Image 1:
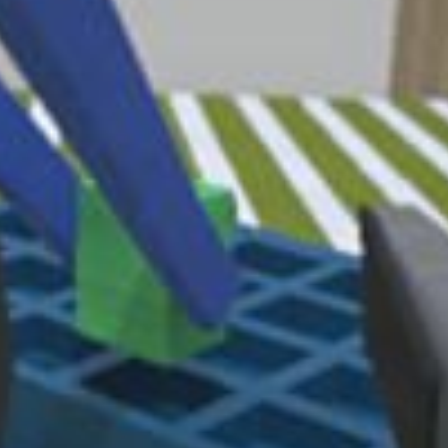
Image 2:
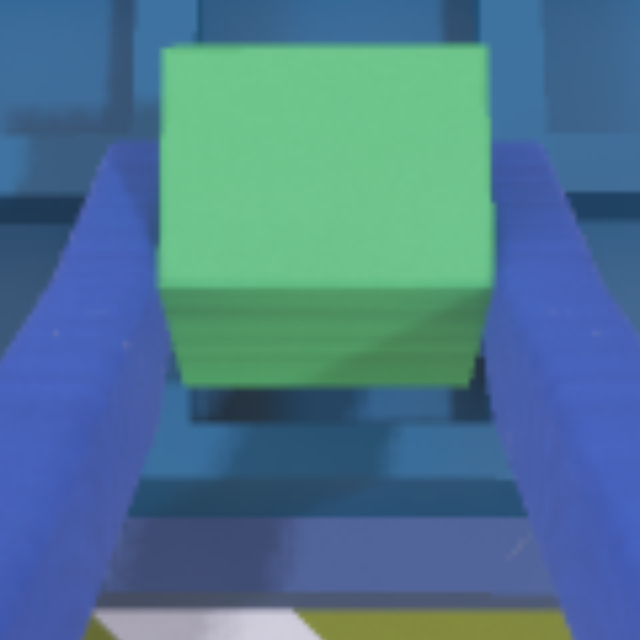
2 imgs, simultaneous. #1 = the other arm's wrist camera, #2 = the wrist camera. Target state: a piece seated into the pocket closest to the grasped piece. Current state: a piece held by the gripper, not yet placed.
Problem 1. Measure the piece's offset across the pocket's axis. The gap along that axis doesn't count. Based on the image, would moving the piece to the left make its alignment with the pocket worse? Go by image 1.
Yes
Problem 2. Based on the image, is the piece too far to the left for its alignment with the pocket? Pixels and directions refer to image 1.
Yes
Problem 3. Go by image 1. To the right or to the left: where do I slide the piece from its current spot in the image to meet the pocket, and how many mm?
To the right, 1.4 mm
